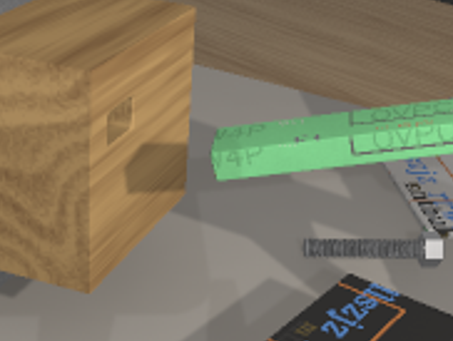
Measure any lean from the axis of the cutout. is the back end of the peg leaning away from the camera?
yes
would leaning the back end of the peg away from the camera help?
no
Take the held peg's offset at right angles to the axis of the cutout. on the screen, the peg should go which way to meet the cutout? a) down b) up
b
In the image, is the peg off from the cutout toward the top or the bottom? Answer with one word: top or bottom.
bottom
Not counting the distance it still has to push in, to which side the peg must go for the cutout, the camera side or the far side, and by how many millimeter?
To the far side, 5.7 mm.
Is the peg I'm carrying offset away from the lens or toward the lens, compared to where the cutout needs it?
It's offset toward the lens.
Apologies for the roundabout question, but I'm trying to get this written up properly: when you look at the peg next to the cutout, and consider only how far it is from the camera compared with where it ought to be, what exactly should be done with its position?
Move it farther from the camera
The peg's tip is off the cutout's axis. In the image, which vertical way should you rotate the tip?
Up
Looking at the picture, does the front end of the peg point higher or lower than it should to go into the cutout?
lower
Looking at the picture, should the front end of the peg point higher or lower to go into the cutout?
higher
